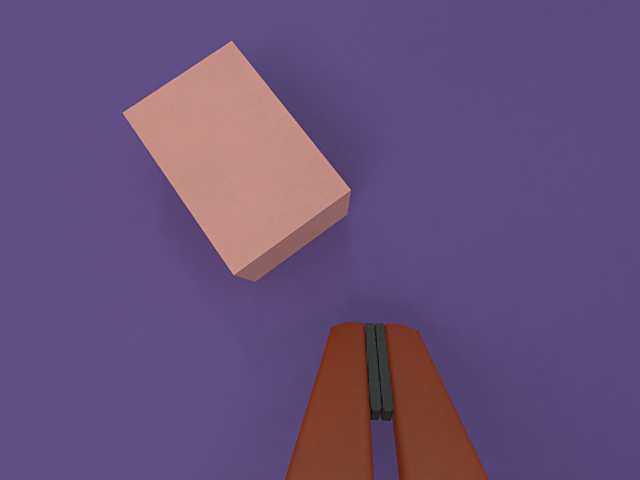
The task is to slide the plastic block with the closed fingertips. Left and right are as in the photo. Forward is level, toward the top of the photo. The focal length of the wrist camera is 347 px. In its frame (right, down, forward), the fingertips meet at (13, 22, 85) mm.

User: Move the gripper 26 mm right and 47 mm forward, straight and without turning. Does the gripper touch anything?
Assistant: No.

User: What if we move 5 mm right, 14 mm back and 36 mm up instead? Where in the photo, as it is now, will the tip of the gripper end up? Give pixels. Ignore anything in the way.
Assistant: (445, 451)
